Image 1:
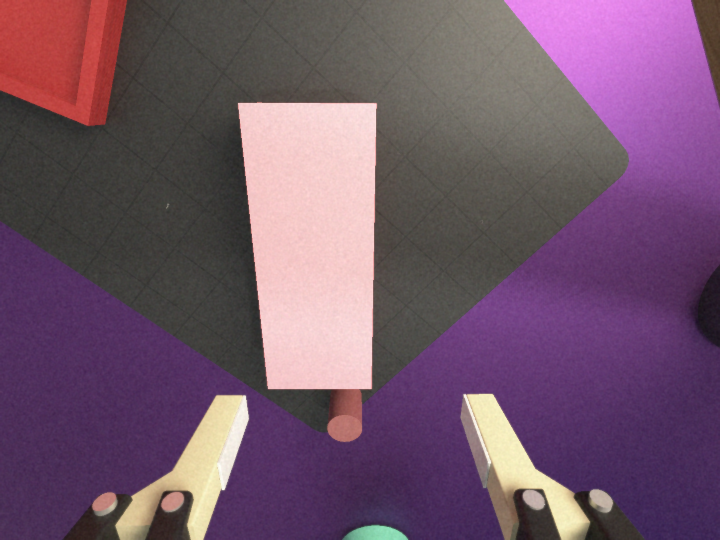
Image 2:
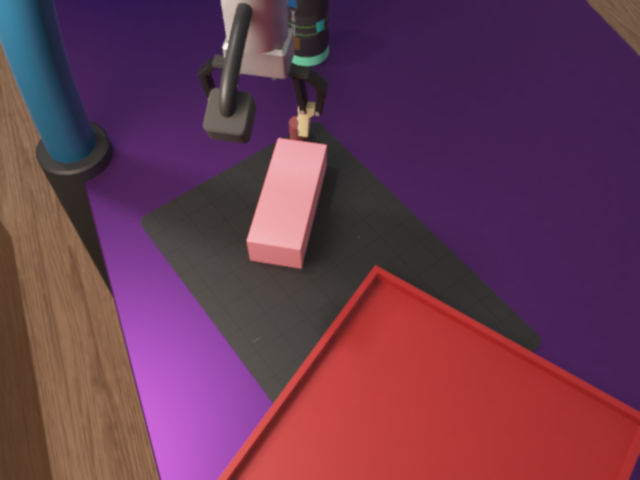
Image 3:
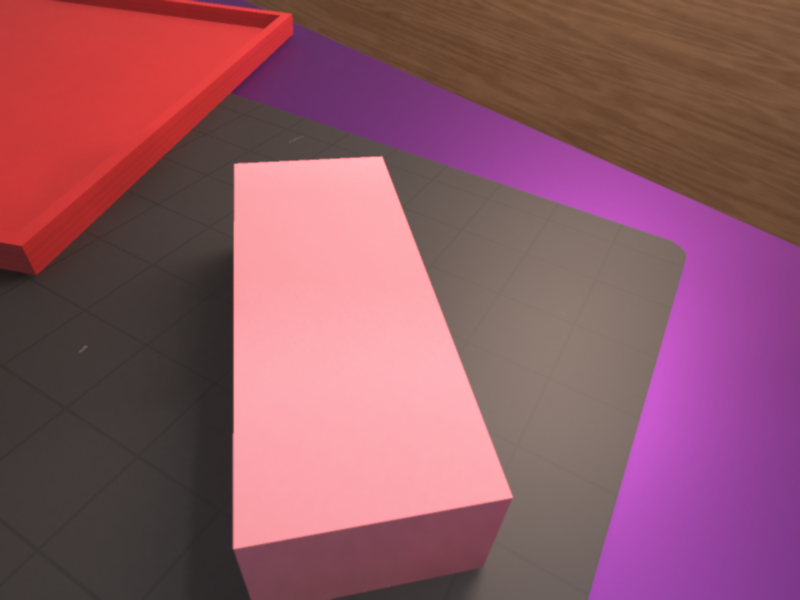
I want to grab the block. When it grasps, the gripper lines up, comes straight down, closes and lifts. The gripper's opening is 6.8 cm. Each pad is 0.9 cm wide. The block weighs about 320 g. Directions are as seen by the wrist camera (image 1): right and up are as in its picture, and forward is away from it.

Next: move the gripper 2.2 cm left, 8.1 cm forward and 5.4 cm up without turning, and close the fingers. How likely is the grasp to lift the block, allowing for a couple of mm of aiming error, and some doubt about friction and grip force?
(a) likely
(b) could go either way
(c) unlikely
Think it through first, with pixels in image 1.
Open fingertips: (248, 250) and (379, 250)
Their height above the table: 3.0 cm
Way in: clear.
The fingers overlap it by 0.9 cm from their tips.
Width at the pads: 5.9 cm
Once gripped, the pads press on it head-on.
Weight: about 320 g
Center of mass: (317, 253), 0.6 cm horizontally from the middle of where it's gripped
The pads can hold that.
Answer: a

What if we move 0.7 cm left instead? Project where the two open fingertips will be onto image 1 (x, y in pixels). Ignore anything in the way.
(223, 407) and (438, 406)

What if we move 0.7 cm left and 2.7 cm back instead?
(188, 443) and (459, 441)
